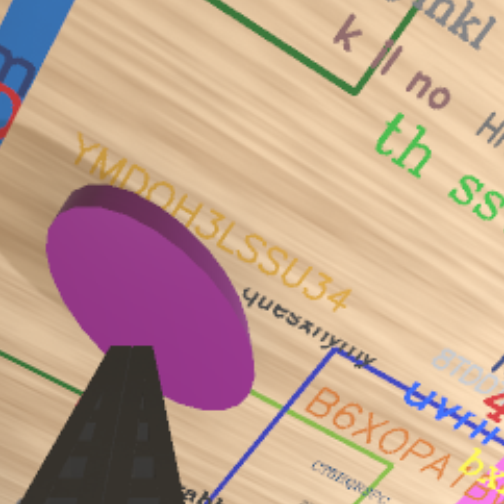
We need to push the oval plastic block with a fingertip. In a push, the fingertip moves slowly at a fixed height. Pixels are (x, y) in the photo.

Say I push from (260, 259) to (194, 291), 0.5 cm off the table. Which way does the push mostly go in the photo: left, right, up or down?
left

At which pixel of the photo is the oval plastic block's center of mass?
(156, 298)

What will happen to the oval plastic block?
It slides, and turns clockwise by about 15° (seen from above).
